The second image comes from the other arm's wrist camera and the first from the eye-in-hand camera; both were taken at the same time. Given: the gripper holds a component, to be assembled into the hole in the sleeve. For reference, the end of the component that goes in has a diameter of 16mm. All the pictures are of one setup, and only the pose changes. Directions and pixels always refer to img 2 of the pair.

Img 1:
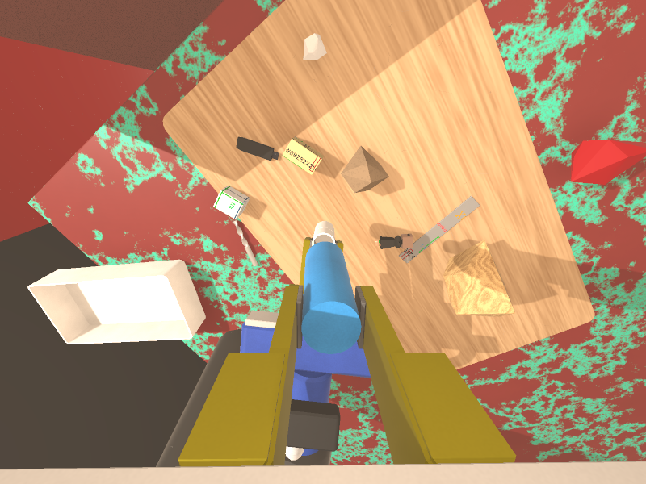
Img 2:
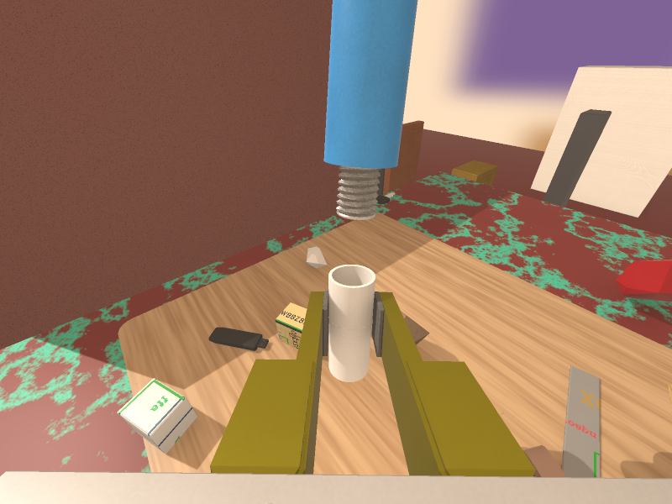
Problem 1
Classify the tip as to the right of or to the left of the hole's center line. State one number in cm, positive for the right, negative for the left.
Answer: 0.06

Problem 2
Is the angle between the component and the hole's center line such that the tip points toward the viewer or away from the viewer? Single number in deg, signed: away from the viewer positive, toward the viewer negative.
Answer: -0.8

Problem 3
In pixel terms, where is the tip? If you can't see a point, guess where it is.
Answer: [355, 214]

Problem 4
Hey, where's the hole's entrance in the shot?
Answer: [352, 275]

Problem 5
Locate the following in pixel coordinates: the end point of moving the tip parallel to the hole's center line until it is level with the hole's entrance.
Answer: [353, 273]

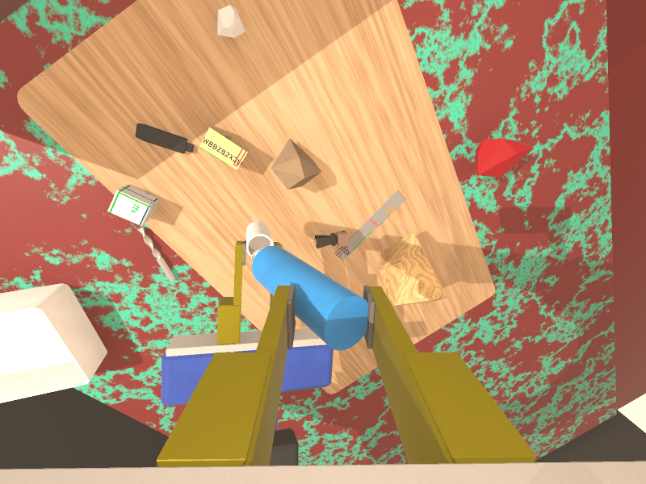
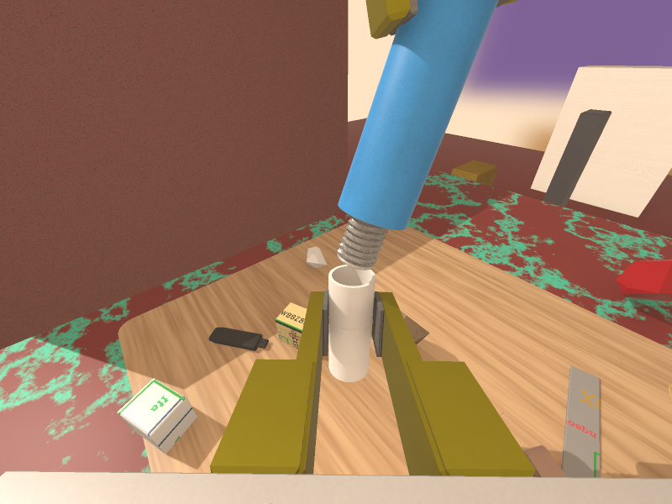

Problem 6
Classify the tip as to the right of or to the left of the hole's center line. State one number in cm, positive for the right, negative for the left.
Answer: 0.11

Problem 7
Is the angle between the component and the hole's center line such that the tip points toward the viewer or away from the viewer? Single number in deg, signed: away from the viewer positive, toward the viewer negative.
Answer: -3.3

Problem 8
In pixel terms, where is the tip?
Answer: [355, 260]

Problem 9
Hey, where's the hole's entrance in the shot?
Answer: [352, 275]

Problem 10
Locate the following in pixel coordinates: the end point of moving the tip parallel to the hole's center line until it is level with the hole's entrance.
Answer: [354, 281]

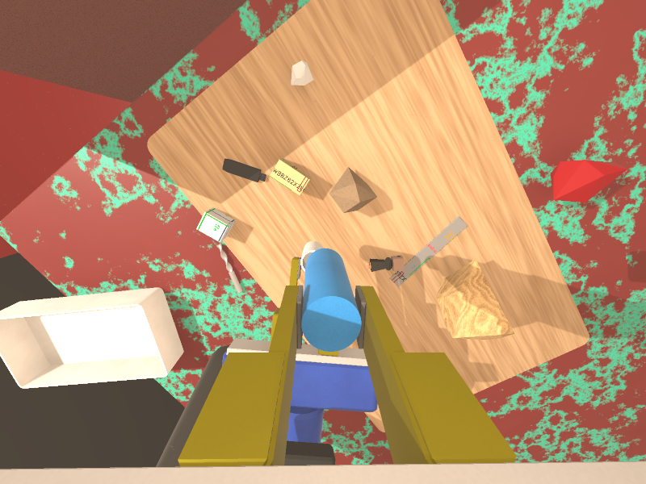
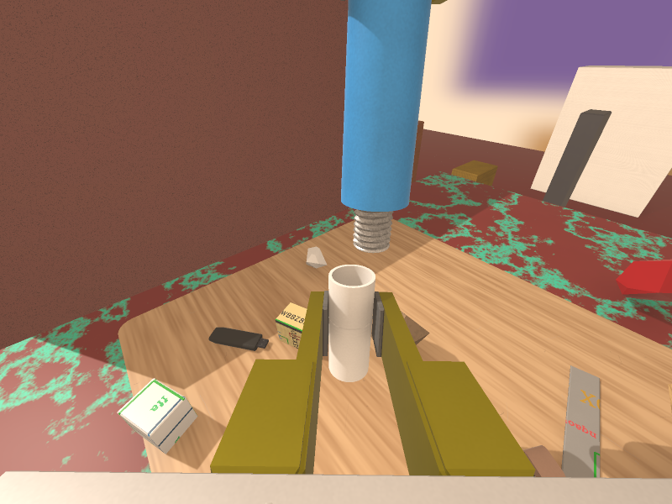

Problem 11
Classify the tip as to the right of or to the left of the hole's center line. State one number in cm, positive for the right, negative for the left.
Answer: 0.75

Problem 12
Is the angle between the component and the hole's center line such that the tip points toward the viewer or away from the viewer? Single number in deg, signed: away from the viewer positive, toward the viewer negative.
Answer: 2.0

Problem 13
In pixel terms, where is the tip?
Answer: [371, 245]

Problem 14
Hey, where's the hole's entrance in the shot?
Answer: [352, 275]

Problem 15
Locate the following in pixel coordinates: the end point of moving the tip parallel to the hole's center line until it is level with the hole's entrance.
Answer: [369, 269]

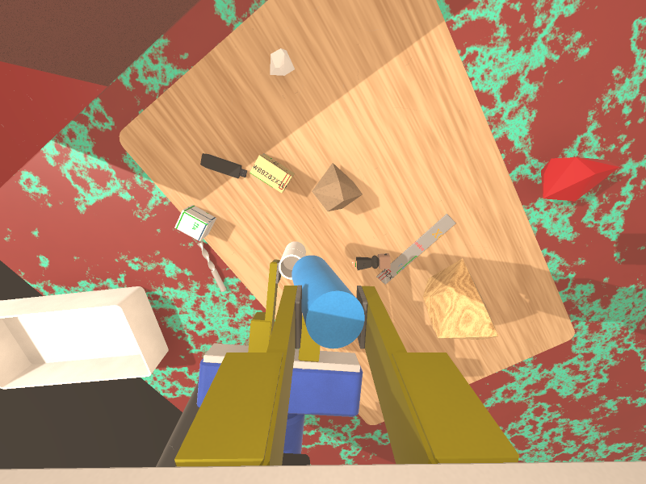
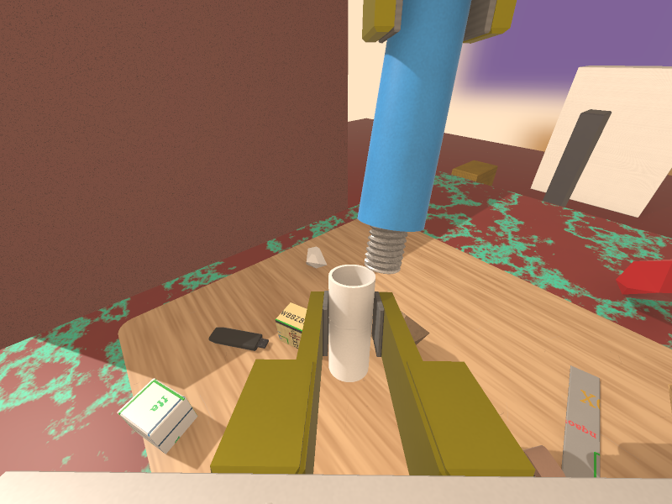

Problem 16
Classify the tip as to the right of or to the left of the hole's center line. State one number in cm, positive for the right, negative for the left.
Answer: 1.25

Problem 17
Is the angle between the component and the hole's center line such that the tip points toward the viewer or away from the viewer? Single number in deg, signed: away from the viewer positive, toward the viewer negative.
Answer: -6.6

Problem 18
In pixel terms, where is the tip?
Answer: [381, 267]

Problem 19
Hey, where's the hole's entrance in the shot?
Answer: [352, 275]

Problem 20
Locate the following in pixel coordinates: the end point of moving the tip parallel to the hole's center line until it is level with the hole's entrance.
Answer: [381, 274]
